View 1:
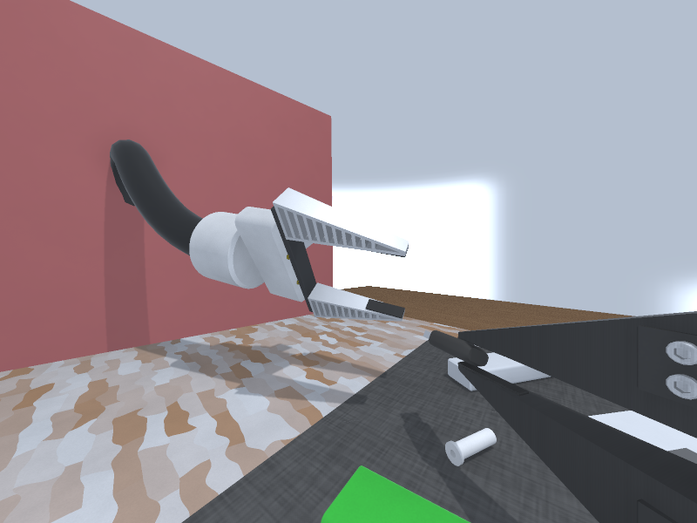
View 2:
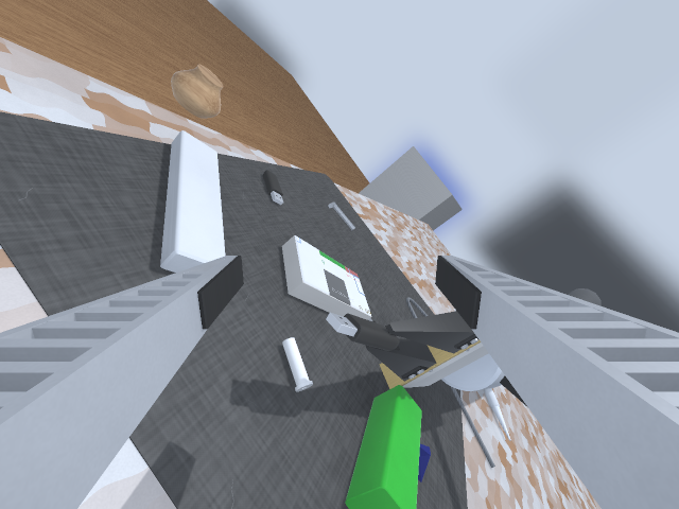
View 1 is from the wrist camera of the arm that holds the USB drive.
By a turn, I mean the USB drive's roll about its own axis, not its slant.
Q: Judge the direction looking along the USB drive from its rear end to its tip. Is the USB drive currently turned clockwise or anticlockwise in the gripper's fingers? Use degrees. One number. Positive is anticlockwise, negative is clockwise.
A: -26
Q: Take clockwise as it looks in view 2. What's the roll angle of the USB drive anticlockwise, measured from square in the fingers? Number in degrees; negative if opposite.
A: 26
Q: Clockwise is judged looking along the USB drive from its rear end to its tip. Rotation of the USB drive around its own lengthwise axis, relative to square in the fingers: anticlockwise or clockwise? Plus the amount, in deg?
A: Clockwise, 26 degrees
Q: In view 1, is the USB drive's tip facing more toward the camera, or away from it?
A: Away
